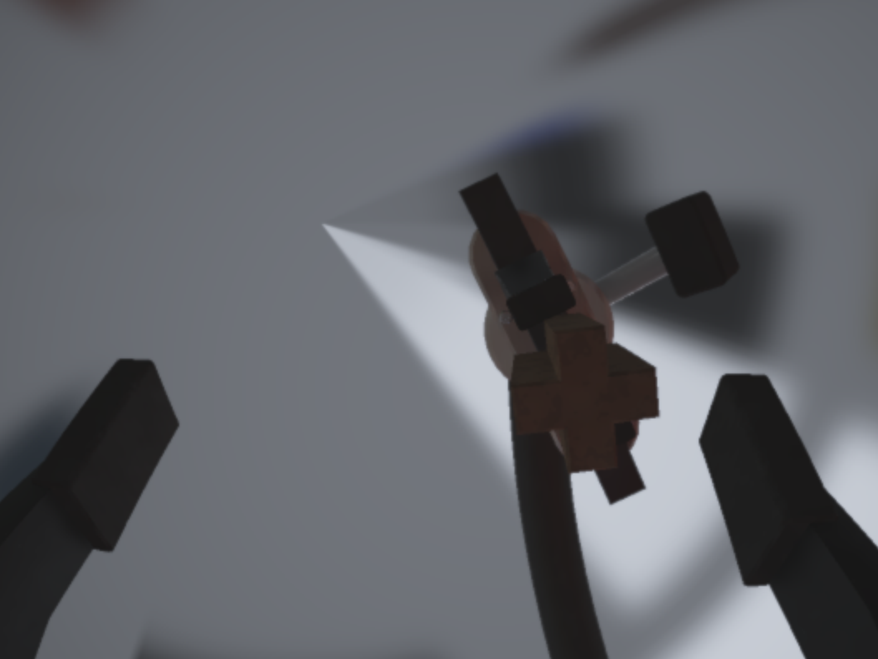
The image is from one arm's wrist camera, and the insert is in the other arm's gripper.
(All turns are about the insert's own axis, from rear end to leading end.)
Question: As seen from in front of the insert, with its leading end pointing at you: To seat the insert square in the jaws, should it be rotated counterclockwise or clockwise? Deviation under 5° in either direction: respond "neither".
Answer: Counterclockwise

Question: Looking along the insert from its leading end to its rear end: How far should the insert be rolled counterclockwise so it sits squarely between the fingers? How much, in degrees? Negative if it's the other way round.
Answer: +18.6

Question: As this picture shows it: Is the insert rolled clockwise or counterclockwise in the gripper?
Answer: Clockwise
